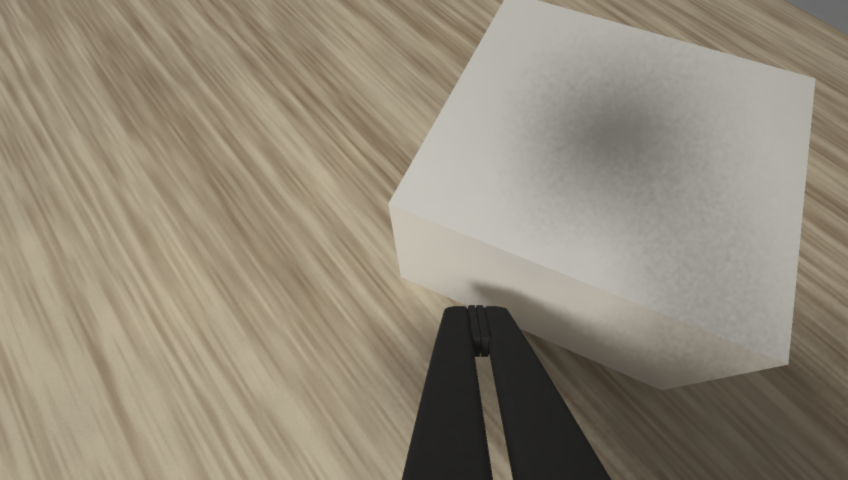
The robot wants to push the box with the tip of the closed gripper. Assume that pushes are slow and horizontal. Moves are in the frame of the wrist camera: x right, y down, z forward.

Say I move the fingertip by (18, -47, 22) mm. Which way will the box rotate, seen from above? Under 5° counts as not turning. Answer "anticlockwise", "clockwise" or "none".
clockwise
